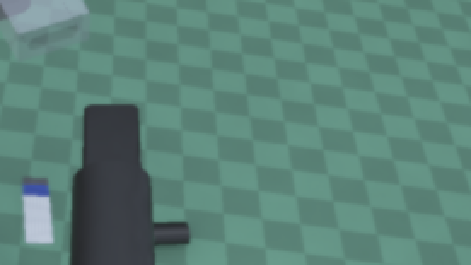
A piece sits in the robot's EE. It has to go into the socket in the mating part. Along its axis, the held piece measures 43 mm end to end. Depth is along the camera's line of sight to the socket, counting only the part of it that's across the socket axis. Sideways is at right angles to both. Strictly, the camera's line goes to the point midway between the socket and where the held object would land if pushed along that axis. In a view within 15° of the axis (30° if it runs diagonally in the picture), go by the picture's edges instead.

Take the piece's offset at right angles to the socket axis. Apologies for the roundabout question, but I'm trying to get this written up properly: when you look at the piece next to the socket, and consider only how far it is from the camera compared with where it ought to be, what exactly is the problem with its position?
It's too far from the camera

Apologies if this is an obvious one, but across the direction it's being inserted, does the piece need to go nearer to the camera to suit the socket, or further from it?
nearer

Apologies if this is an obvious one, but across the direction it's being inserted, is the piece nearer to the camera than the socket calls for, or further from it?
further

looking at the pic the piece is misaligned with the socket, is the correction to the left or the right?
to the left

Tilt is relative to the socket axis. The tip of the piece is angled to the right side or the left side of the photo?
It is angled to the right side.

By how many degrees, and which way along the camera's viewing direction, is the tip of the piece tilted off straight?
22° away from the camera

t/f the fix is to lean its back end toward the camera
false
